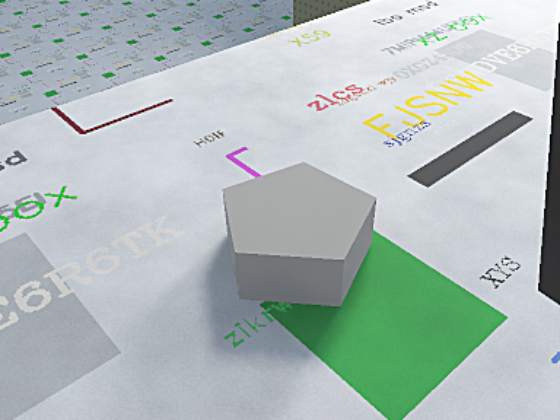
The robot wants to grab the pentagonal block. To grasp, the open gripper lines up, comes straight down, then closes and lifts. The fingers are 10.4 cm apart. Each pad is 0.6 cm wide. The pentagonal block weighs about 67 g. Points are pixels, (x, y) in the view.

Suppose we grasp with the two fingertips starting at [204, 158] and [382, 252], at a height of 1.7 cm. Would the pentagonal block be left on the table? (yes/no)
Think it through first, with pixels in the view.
Way in: clear.
The fingers overlap it by 0.9 cm from their tips.
Width at the pads: 5.3 cm
Once gripped, the pads press on it about 20° from head-on.
Weight: about 67 g
Center of mass: [296, 232], 1.0 cm horizontally from the middle of where it's gripped
The pads can hold that.
Answer: no
